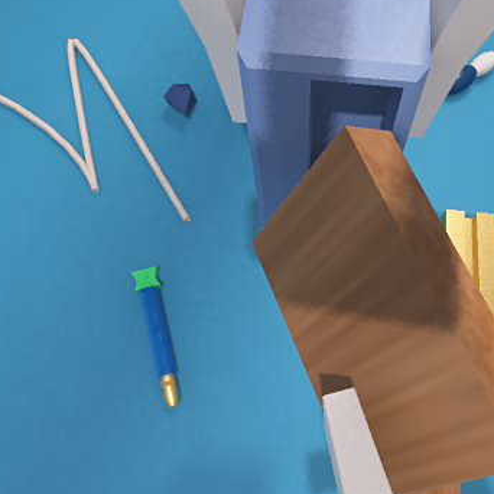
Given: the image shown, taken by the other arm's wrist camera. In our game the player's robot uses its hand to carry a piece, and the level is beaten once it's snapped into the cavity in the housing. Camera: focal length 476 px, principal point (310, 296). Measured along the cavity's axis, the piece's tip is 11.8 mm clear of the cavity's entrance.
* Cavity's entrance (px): (346, 157)
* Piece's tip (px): (313, 189)
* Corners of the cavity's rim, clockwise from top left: (310, 79), (404, 87), (370, 211), (306, 205)
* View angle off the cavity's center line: 52 deg
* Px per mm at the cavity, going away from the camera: 2.8
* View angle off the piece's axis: 63 deg
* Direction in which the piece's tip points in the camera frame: [-0.39, -0.88, 0.28]
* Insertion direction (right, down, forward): [0.08, -0.93, 0.37]
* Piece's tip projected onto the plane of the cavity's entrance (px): (317, 144)
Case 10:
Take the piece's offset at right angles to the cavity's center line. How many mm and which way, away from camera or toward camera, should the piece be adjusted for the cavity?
3.7 mm away from the camera.
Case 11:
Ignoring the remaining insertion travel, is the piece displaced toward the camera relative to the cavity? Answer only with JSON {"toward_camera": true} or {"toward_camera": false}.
{"toward_camera": true}
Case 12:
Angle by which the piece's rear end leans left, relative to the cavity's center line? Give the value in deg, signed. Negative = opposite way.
-28
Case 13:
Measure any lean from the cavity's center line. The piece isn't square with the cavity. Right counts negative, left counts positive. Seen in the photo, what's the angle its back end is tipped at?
-28°
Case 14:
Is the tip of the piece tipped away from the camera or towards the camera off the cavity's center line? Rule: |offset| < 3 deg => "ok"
Towards
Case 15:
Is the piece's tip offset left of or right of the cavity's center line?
Left
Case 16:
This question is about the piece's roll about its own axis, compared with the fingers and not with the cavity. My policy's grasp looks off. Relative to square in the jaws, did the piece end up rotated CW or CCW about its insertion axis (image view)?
CW
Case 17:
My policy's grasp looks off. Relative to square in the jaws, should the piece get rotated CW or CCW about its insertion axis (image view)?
CCW
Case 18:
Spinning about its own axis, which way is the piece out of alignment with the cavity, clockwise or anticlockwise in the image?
It's out clockwise.
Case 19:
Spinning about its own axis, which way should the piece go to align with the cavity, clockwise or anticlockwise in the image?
It should go anticlockwise.
